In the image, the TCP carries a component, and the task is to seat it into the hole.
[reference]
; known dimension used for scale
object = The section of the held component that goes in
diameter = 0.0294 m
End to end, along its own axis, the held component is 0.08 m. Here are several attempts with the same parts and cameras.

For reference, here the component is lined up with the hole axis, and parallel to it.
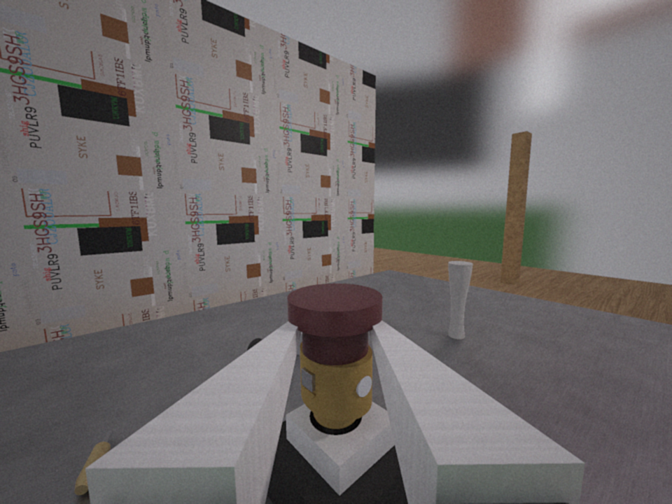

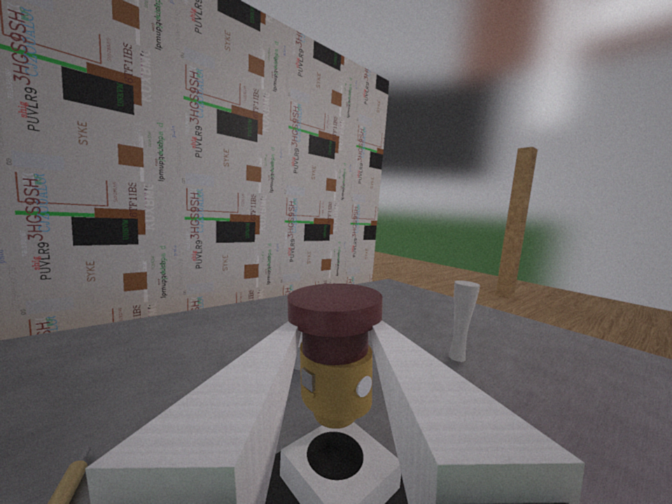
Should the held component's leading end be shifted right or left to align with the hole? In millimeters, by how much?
1.5 mm right
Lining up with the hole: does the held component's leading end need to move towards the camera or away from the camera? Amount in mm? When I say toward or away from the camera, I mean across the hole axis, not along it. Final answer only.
16.7 mm towards
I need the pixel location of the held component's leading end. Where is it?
[335, 412]
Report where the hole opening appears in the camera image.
[335, 453]
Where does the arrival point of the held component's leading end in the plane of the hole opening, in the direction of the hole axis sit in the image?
[334, 431]
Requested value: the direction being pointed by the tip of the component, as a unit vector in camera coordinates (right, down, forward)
[0.01, 0.99, 0.14]

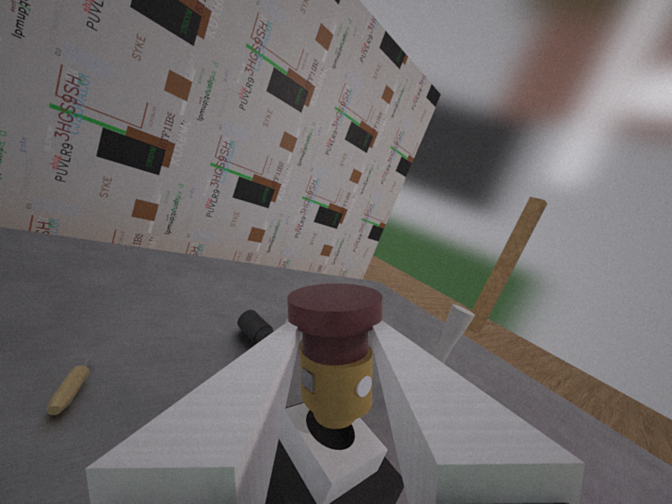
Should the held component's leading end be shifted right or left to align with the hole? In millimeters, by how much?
0.5 mm right
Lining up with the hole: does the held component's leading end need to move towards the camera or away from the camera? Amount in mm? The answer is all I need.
1.4 mm towards
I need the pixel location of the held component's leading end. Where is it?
[335, 412]
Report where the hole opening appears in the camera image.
[330, 425]
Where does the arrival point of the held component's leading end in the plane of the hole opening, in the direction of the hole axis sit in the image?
[330, 424]
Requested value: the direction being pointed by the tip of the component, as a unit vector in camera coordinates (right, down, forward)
[0.01, 0.99, 0.14]

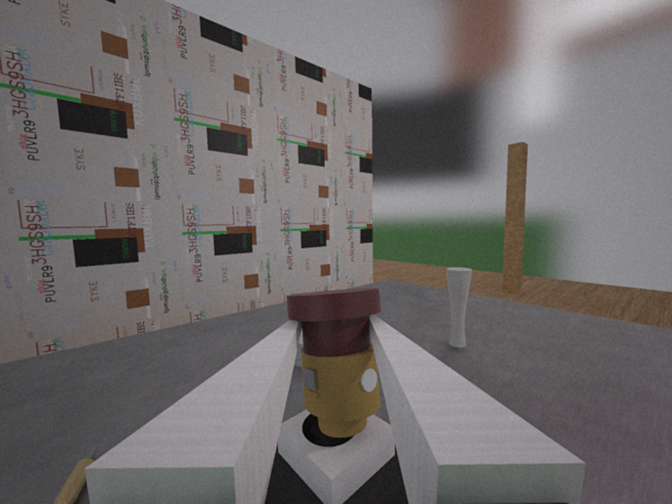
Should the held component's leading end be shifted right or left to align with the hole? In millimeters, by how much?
8.3 mm left
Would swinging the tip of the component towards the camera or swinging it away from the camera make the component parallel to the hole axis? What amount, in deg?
12° away
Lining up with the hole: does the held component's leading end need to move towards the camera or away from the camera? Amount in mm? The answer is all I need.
5.8 mm away
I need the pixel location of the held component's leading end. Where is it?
[343, 424]
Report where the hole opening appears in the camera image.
[329, 425]
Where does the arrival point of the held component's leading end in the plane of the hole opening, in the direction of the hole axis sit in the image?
[343, 431]
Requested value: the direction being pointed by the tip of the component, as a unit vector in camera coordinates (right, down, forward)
[0.08, 0.99, -0.10]

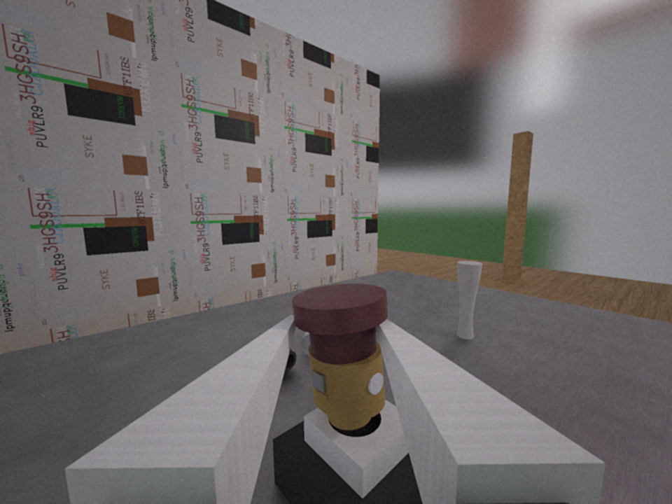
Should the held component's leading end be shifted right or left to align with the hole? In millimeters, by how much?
2.9 mm right
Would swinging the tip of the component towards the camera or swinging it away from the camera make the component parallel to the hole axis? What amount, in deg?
2° away
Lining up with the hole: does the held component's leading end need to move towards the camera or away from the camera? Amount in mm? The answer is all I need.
0.2 mm away
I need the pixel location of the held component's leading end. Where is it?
[349, 414]
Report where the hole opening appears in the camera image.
[354, 416]
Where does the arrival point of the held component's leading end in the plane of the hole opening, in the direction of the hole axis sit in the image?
[349, 416]
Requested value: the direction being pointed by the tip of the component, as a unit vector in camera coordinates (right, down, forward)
[0.09, 0.99, 0.11]

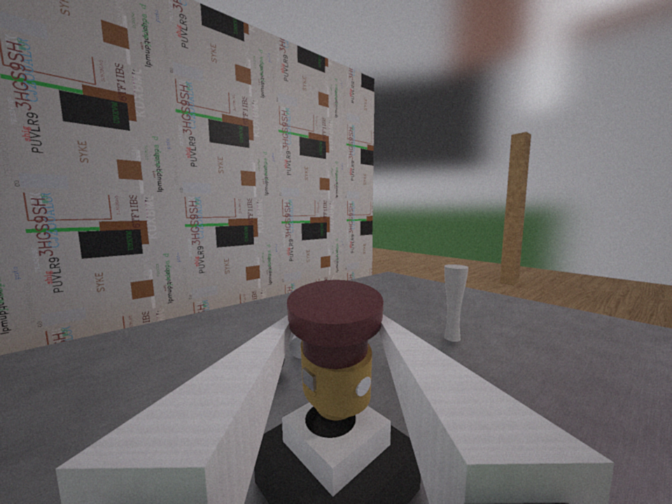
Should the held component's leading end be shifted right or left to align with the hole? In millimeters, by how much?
3.8 mm left
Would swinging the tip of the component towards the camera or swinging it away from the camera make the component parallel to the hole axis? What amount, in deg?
9° towards
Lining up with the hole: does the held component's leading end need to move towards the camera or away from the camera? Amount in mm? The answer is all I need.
4.9 mm towards
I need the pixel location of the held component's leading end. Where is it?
[336, 402]
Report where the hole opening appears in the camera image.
[330, 417]
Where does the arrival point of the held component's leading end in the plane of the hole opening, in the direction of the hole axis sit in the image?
[336, 412]
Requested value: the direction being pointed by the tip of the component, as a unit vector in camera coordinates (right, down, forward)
[0.01, 0.96, 0.30]

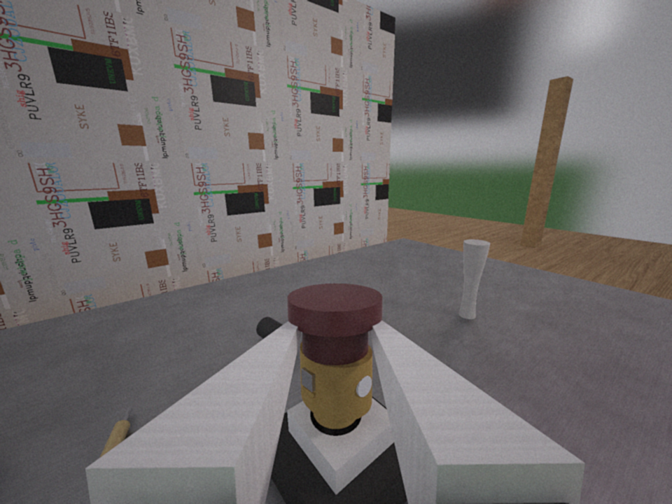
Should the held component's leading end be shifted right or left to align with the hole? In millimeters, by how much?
0.1 mm right
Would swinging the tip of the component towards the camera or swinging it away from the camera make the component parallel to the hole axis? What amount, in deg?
8° away
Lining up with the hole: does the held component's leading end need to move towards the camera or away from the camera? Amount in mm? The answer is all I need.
2.2 mm away
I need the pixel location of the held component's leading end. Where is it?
[335, 412]
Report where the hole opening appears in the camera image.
[336, 412]
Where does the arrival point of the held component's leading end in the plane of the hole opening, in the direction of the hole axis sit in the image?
[335, 415]
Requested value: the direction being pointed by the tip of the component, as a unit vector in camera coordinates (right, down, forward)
[0.01, 0.99, 0.14]

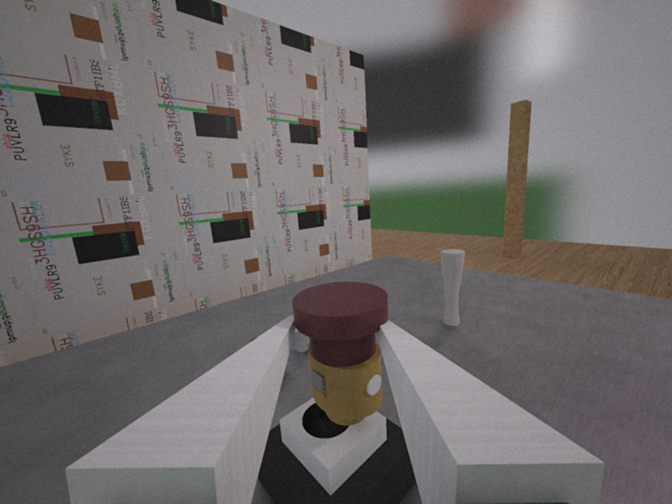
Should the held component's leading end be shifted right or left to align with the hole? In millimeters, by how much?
14.2 mm left
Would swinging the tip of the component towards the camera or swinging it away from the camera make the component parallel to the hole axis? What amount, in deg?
0°
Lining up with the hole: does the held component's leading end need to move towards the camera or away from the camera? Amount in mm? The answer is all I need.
4.3 mm away
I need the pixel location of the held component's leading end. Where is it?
[347, 408]
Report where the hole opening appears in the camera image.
[326, 417]
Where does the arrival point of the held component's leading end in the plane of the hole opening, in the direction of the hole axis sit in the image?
[348, 420]
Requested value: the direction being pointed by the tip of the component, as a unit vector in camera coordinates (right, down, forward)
[0.07, 0.98, 0.20]
